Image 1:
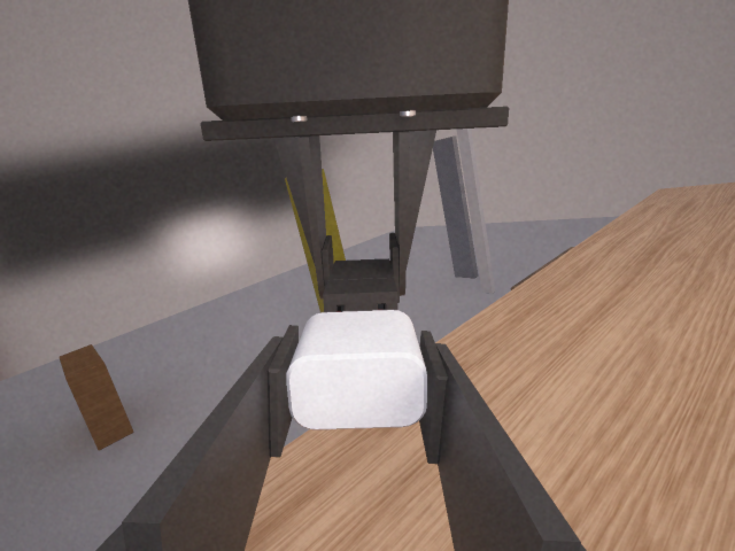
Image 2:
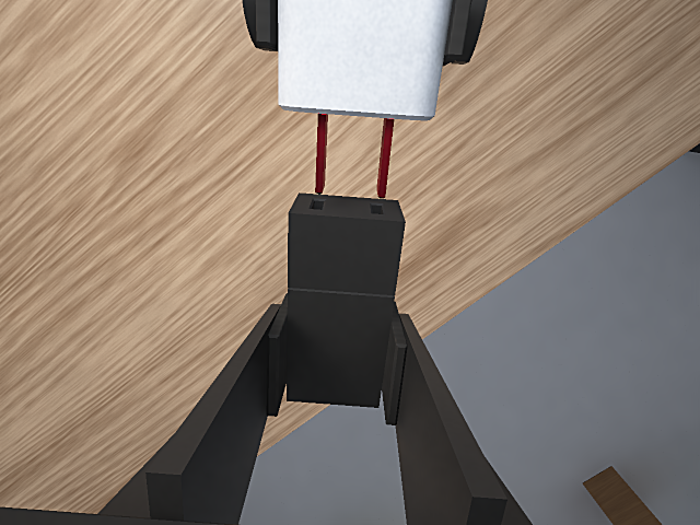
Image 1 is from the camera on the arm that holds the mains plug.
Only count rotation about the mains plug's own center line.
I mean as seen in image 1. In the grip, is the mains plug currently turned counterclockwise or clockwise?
Counterclockwise

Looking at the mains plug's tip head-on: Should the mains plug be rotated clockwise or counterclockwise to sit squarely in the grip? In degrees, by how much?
5° counterclockwise

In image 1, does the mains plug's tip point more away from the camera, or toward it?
Away

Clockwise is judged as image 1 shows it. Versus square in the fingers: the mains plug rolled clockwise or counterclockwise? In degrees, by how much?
5° counterclockwise
